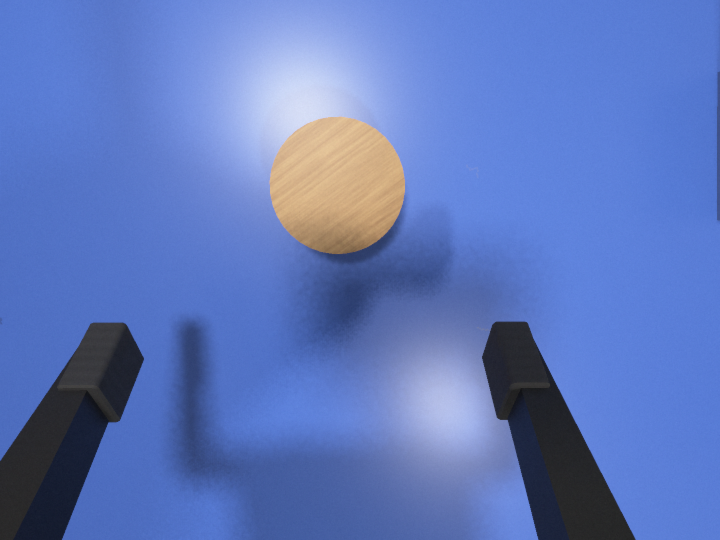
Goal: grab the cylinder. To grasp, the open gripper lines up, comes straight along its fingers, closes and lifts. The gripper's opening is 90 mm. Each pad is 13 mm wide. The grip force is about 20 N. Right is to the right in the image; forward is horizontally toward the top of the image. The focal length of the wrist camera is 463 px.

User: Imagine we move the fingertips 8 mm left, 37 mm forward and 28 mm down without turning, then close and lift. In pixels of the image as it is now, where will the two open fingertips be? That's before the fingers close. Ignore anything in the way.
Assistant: (142, 197) and (438, 198)

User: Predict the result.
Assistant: It's held firmly, and lifts cleanly.

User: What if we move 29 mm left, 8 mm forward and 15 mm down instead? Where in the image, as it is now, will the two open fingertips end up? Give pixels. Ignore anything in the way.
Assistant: (54, 300) and (370, 299)
